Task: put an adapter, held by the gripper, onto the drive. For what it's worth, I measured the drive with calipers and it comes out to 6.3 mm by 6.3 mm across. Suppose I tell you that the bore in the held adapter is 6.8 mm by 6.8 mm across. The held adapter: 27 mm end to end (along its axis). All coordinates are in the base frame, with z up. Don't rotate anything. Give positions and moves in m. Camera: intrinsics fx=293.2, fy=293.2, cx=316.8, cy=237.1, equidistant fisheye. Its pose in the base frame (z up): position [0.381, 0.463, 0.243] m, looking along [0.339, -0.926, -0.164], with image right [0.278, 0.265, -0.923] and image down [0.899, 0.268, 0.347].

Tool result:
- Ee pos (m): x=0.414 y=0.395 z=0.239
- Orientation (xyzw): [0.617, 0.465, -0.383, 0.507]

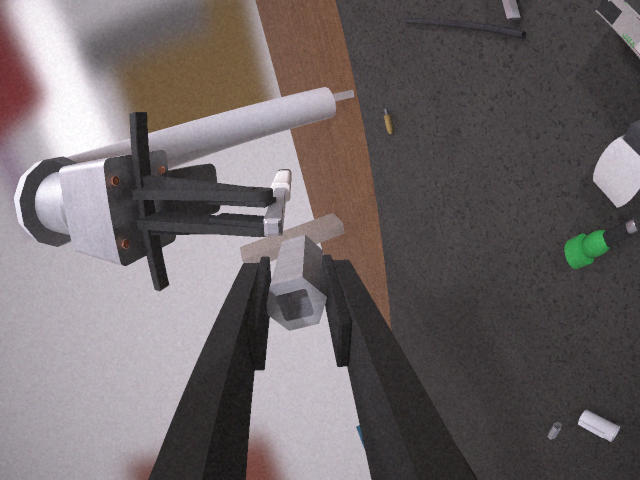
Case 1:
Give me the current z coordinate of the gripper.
0.239 m

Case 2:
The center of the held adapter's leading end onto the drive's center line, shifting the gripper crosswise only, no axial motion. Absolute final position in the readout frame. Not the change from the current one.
x=0.408 y=0.394 z=0.246

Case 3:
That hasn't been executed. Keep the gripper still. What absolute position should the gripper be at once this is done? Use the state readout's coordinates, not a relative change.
x=0.414 y=0.395 z=0.239

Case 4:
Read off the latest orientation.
[0.617, 0.465, -0.383, 0.507]
